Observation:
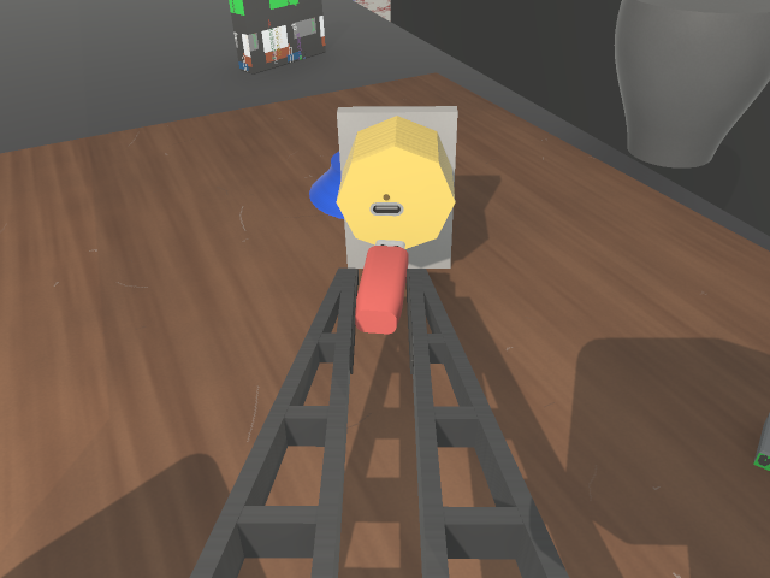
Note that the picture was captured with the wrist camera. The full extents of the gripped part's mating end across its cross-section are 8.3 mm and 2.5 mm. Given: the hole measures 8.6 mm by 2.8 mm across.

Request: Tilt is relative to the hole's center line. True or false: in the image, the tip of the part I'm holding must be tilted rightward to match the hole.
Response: False
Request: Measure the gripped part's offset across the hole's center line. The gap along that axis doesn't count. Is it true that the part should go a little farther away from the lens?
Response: Yes
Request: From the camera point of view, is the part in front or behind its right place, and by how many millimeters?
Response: In front, 1 mm
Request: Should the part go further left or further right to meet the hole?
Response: left
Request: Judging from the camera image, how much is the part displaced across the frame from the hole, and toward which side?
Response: 2 mm toward the right
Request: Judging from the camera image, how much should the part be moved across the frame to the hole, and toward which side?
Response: 2 mm toward the left
